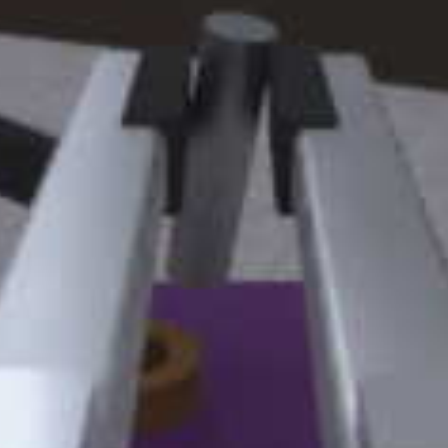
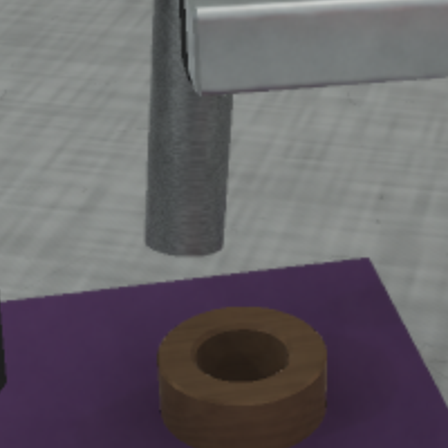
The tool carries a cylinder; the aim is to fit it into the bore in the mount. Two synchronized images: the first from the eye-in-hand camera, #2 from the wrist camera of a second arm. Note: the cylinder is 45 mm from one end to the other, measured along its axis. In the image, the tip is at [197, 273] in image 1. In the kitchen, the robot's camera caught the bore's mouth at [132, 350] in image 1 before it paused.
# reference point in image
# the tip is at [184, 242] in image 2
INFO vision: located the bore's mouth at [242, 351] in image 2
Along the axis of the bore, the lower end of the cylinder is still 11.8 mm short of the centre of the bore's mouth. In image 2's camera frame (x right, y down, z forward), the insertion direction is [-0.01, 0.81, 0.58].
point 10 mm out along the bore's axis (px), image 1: [131, 299]
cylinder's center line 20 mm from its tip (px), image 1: [215, 170]
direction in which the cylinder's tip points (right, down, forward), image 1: [-0.14, 0.89, 0.43]
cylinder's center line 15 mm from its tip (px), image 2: [189, 136]
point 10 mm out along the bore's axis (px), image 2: [240, 289]
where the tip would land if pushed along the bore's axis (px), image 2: [188, 313]
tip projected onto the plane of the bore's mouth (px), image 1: [197, 333]
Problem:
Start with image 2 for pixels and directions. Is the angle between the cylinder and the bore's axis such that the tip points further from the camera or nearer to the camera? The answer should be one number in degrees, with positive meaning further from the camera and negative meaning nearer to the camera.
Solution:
-10
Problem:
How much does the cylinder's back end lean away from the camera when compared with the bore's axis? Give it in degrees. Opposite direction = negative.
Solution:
+10
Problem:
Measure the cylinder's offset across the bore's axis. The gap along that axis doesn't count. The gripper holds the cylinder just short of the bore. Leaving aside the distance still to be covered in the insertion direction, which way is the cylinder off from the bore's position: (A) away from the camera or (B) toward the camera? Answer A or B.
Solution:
A
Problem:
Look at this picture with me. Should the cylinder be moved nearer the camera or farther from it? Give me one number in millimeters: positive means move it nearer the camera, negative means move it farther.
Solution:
+10 mm
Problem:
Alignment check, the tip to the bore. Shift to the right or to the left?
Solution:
right
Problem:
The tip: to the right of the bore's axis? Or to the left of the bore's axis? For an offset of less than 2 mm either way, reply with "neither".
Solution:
left
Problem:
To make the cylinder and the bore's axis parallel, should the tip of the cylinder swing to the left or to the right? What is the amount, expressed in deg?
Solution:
6 degrees right
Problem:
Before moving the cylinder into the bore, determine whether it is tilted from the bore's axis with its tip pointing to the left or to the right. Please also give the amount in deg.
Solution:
6 degrees left
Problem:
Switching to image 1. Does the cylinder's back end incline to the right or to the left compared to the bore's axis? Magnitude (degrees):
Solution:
8 degrees right
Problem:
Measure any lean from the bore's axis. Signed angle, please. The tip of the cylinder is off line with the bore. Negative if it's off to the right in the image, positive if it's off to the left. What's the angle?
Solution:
8°
